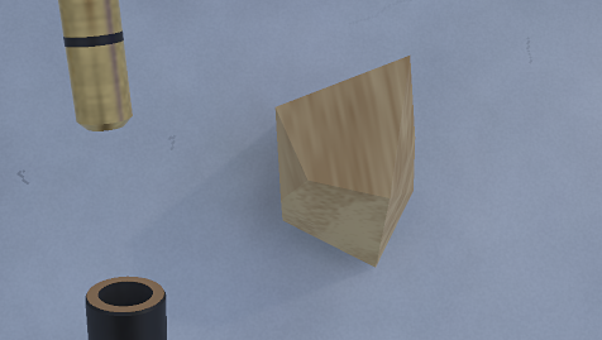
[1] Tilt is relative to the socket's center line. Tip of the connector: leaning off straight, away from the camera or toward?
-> Toward
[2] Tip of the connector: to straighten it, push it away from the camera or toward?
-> Away
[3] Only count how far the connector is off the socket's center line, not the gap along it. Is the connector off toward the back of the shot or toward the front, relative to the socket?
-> Toward the front
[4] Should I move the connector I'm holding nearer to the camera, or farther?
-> I should move it farther.
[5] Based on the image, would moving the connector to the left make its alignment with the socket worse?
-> Yes
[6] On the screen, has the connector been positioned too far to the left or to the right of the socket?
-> It has been positioned too far to the left.
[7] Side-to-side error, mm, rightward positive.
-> -1.3 mm
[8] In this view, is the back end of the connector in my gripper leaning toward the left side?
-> Yes
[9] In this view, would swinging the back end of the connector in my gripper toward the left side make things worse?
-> Yes
